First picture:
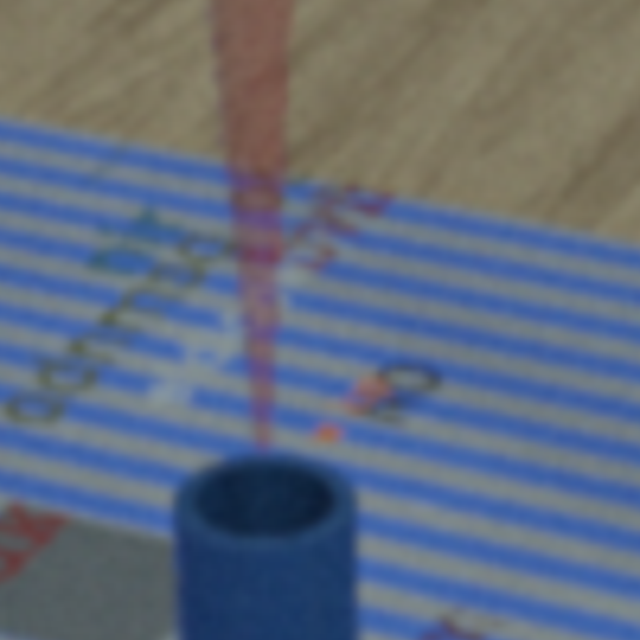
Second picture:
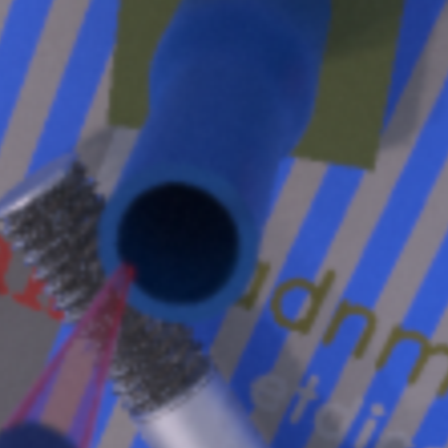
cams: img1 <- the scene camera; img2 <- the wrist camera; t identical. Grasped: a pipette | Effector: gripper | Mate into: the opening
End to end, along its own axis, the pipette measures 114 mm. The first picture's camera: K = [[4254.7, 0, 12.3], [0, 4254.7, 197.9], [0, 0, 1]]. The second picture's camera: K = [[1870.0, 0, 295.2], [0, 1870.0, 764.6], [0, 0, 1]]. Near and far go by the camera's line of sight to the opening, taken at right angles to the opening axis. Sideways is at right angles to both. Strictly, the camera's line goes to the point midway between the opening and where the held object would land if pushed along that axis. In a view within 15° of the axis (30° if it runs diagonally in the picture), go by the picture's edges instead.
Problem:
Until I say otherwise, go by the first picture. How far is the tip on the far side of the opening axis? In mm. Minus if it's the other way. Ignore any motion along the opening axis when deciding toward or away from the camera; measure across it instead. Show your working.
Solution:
The first picture: tip at [263, 446], opening at [264, 500]
The second picture: tip at [124, 271], opening at [178, 244]
Let g be the gap along the axis, d the offset away from the first picture's camera, and s the offset to the right in the first picture
s ≈ 0.0 mm
In the first picture it looks 5.2 mm out along the axis: 0.86 g + 0.52 d = 5.2
In the second picture it looks -4.5 mm across the axis (right is positive): 0.92 d + 0.4 s = -4.5
Solving: g = 9.0 mm, d = -4.9 mm
=> -4.9

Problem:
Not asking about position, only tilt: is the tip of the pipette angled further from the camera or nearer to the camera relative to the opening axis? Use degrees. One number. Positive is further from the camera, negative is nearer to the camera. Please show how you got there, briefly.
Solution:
If it were straight, the pipette would be seen about 60° from end-on
It's seen about 59° from end-on
Its tail end leans 60 - 59 = 1° nearer to the camera, so its tip points further from the camera
=> 1

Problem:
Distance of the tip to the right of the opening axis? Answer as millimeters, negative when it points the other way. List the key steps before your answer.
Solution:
Tip at [263, 446], opening at [264, 500]
Gap along the axis ≈ 9.0 mm
Pushed straight in, it lands at [265, 527]
Its miss has a component of 0.3 px to the right
Scale that way ≈ 10.3 px/mm
Offset = 0.3 / 10.3 = 0.0 mm
=> 0.0
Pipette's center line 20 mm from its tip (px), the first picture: [257, 264]
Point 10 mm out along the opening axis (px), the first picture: [261, 412]
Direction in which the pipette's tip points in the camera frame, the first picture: [0.05, 0.88, 0.47]
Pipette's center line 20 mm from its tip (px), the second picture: [95, 335]
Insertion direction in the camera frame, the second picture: [0.05, -0.54, 0.84]
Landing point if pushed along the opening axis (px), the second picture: [135, 246]

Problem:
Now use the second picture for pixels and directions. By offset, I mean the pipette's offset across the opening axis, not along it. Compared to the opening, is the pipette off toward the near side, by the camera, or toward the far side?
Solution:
Toward the far side, 2.1 mm.

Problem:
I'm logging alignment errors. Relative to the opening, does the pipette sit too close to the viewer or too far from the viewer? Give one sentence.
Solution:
It sits too far from the viewer.
